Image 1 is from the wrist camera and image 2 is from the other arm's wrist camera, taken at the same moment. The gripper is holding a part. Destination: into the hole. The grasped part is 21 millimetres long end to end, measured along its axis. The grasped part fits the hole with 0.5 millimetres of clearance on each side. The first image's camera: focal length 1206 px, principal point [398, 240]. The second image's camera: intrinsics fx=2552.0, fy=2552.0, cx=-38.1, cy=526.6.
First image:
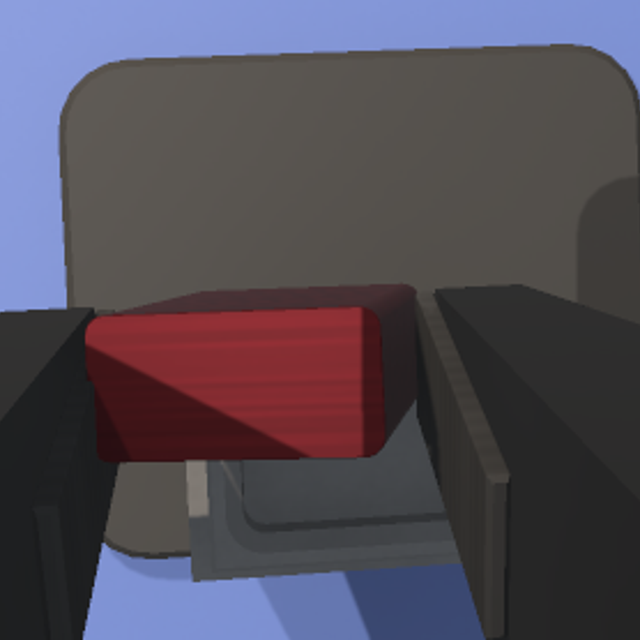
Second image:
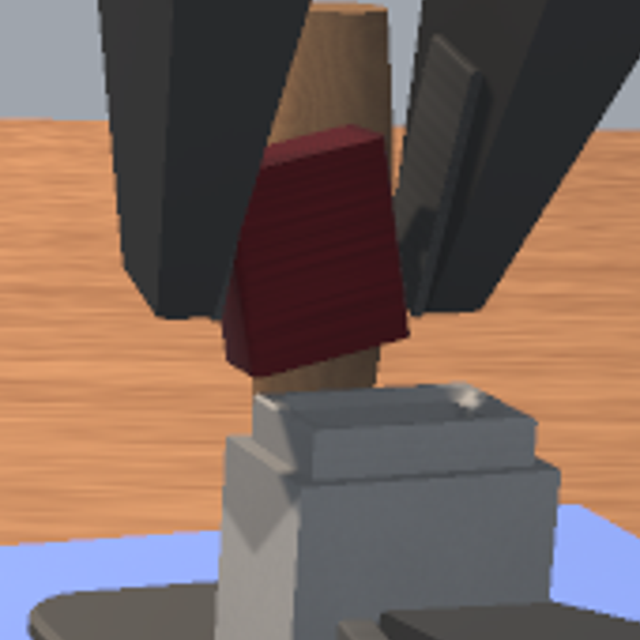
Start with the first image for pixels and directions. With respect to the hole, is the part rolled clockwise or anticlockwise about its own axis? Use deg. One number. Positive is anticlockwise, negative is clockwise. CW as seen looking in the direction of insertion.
0
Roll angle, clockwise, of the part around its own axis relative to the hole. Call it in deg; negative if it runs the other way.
0
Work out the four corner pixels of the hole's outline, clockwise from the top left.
[237, 414], [474, 400], [479, 522], [243, 538]
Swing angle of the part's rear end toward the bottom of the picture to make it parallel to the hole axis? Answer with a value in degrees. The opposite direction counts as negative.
0
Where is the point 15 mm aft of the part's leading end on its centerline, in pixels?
[258, 371]
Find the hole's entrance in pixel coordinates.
[359, 469]
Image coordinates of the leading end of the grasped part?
[304, 345]
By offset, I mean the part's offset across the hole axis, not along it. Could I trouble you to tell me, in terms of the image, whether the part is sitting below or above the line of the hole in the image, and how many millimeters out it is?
Above, 10.3 mm
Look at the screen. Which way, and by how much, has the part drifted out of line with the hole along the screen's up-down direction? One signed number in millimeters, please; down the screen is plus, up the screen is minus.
-10.3 mm
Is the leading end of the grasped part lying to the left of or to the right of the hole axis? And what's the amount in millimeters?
4.3 mm left
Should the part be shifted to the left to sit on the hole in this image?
No
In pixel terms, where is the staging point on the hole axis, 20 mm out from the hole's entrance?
[376, 537]
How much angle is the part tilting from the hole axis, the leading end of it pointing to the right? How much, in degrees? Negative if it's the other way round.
+12
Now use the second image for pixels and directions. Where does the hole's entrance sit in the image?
[394, 405]
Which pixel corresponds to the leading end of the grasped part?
[317, 348]
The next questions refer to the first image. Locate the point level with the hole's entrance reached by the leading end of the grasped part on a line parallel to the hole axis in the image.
[304, 340]
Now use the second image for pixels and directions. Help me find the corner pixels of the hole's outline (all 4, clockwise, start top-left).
[288, 398], [456, 388], [501, 412], [328, 423]
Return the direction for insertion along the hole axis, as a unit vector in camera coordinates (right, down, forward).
[-0.02, 0.95, 0.30]
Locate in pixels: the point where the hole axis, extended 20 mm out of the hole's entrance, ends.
[408, 208]
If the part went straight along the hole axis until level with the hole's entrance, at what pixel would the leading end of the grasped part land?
[315, 382]
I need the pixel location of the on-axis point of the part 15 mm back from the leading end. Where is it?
[298, 209]
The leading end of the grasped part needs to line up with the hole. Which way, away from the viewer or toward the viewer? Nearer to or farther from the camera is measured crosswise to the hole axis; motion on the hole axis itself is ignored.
toward
